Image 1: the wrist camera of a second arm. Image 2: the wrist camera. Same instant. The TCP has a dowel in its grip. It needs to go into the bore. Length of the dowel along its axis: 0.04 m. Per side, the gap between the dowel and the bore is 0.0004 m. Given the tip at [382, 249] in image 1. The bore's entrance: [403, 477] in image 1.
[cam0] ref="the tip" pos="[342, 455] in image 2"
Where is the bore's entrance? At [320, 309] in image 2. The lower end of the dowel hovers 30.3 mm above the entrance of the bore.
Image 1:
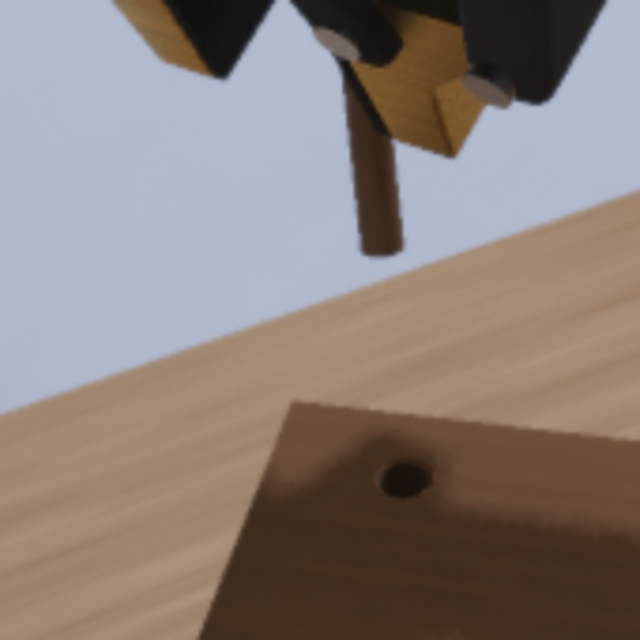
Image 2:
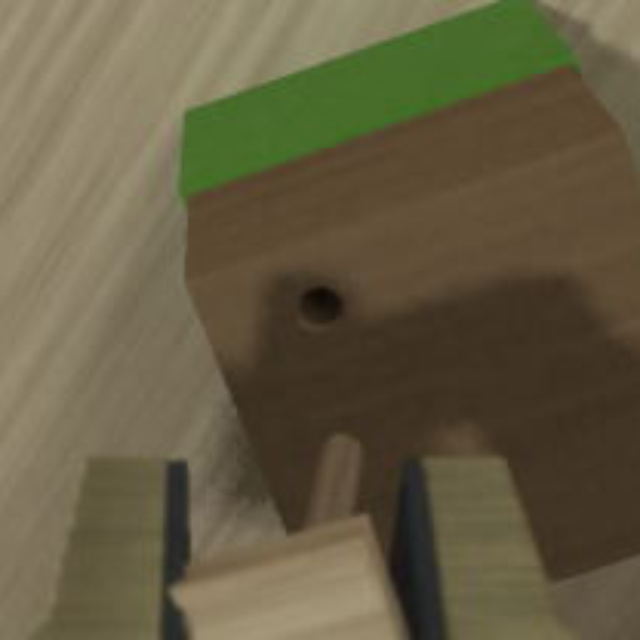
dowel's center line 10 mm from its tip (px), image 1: [372, 153]
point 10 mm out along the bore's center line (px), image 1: [396, 405]
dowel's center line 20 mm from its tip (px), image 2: [323, 545]
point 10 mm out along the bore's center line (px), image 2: [326, 351]
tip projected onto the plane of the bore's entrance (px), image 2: [320, 308]
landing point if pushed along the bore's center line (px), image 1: [404, 476]
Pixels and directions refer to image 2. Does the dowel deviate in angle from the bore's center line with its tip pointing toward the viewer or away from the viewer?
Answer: away
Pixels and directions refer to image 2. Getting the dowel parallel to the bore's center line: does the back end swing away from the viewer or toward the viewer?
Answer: away
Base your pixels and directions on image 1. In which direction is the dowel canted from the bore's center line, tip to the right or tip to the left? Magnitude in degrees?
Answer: right, 1 degree
